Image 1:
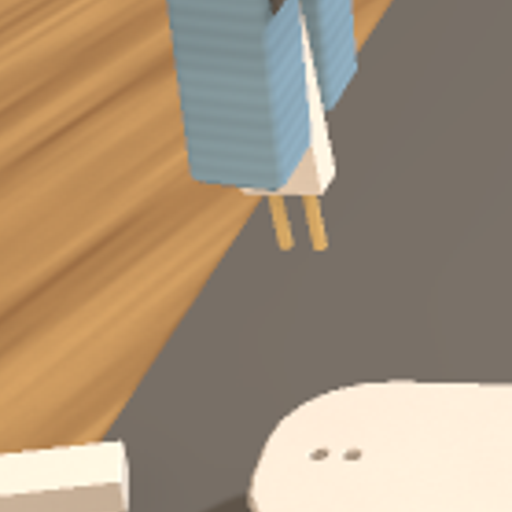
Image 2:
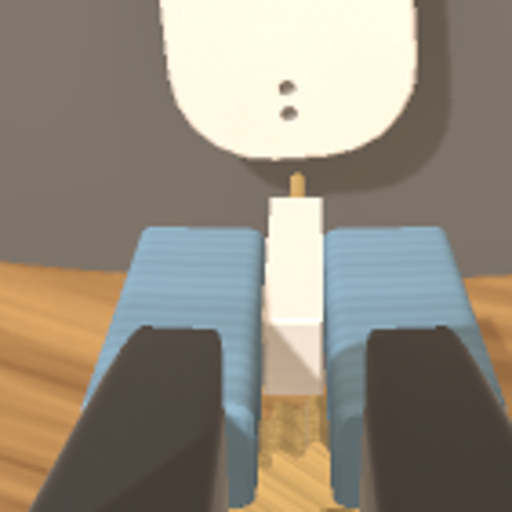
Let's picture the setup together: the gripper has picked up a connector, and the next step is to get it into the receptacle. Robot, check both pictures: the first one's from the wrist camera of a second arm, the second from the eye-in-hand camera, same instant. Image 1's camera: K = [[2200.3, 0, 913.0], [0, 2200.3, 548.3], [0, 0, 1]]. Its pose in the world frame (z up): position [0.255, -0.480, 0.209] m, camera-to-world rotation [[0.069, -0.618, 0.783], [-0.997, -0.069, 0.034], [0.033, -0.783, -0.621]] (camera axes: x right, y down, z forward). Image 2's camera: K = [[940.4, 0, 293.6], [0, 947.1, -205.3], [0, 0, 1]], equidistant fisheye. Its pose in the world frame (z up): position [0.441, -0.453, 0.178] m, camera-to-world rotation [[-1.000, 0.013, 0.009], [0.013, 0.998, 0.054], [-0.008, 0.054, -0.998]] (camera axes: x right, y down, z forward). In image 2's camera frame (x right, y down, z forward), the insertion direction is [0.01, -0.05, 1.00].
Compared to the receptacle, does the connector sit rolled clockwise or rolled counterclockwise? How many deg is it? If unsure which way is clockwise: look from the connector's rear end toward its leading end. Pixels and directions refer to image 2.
4.6° clockwise
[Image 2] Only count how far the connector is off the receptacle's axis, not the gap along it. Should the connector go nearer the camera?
No
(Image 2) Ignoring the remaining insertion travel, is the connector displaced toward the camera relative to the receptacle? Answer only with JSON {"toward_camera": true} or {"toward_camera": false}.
{"toward_camera": true}
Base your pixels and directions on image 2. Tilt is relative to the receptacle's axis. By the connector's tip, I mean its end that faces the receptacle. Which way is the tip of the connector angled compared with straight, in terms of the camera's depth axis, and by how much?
Toward the camera, 3.4°
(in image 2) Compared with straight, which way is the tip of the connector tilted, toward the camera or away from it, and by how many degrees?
Toward the camera, 3.4°
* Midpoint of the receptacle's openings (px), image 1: (334, 454)
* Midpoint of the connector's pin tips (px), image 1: (303, 246)
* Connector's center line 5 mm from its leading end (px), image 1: (293, 202)
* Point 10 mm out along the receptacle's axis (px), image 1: (322, 377)
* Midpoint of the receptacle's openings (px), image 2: (288, 102)
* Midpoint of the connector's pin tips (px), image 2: (297, 194)
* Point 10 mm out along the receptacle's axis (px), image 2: (287, 134)
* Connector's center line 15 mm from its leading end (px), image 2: (294, 283)
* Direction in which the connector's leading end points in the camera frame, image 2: [0.02, -0.11, 0.99]
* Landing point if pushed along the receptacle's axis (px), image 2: (298, 97)
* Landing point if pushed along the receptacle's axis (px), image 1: (337, 461)
